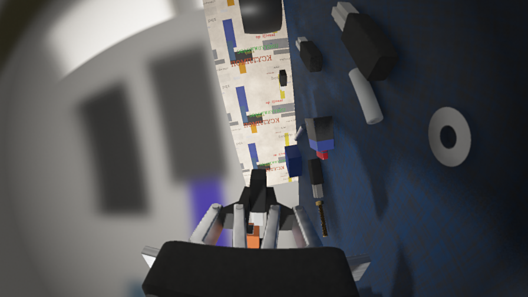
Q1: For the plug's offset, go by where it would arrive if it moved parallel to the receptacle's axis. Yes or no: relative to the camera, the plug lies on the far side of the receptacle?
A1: No

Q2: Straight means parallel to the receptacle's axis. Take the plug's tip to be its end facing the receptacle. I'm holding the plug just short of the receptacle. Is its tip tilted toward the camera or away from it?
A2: Away from the camera.

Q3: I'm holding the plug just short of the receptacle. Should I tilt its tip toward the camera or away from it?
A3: Toward the camera.

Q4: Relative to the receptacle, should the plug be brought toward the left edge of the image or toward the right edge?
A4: It should be brought toward the left edge.
